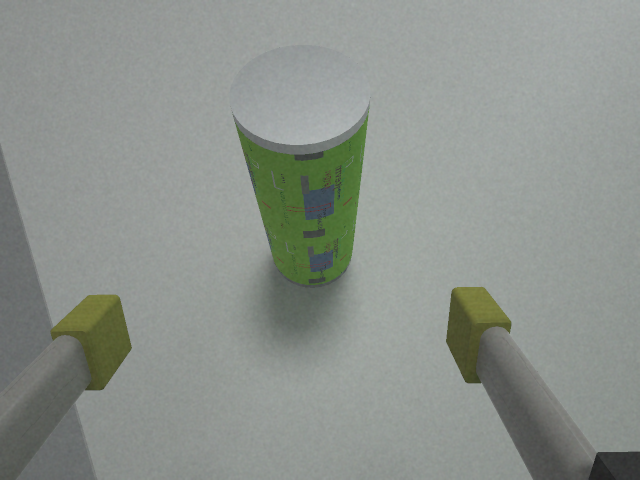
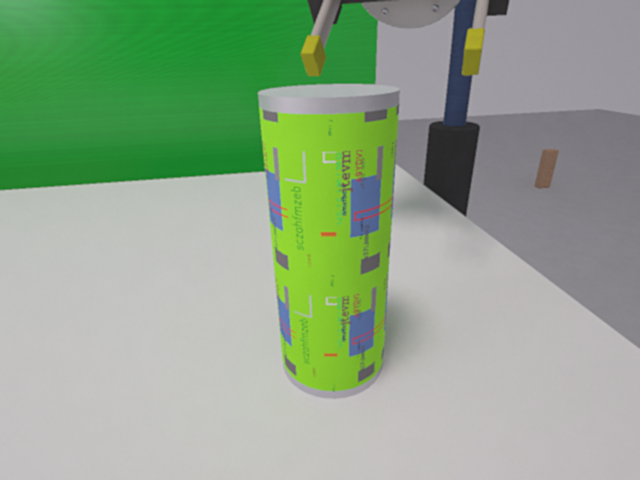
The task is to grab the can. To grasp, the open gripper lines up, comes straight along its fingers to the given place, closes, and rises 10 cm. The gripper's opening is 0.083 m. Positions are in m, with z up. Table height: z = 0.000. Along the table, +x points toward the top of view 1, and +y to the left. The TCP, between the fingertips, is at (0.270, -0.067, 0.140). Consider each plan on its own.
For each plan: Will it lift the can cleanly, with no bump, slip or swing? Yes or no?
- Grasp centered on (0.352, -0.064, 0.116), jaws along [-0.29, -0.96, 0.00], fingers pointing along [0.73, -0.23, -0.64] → Yes
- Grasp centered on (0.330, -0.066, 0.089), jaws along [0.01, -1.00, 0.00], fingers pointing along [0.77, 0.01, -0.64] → No
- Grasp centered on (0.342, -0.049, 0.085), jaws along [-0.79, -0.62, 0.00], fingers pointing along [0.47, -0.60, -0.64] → No
